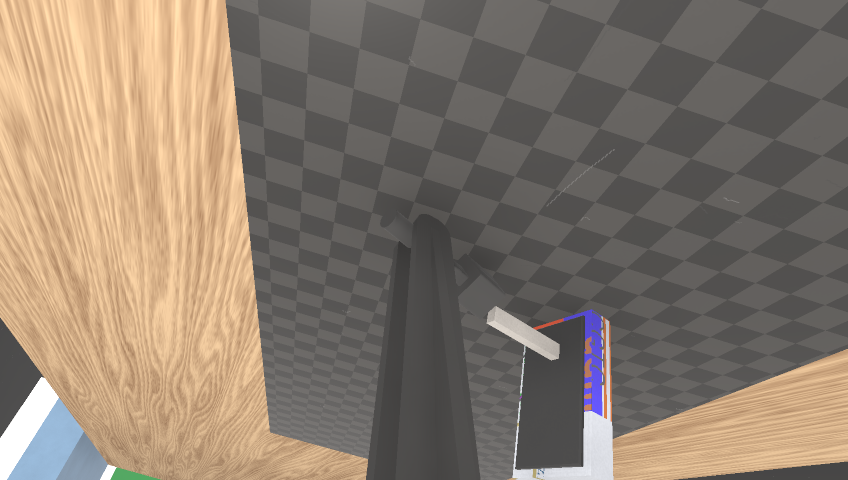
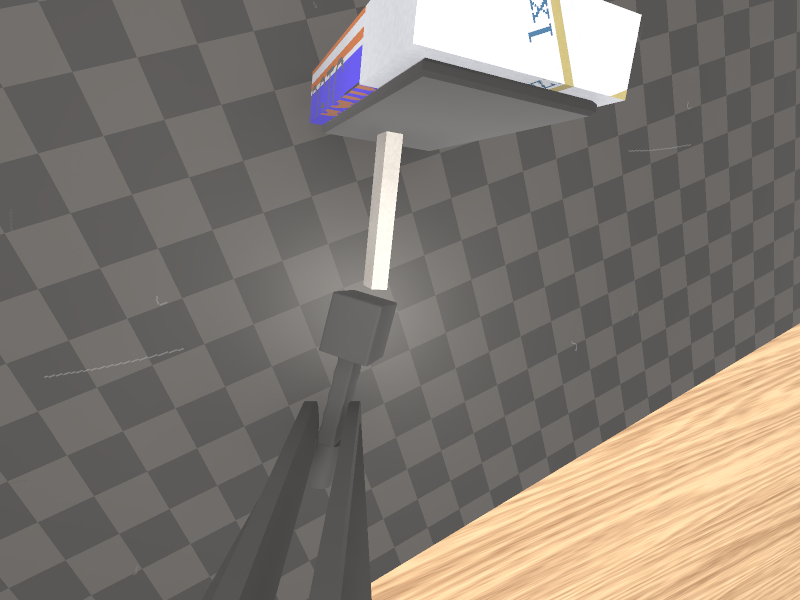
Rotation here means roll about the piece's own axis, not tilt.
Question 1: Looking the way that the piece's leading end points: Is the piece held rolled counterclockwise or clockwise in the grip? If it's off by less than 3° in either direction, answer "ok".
Counterclockwise
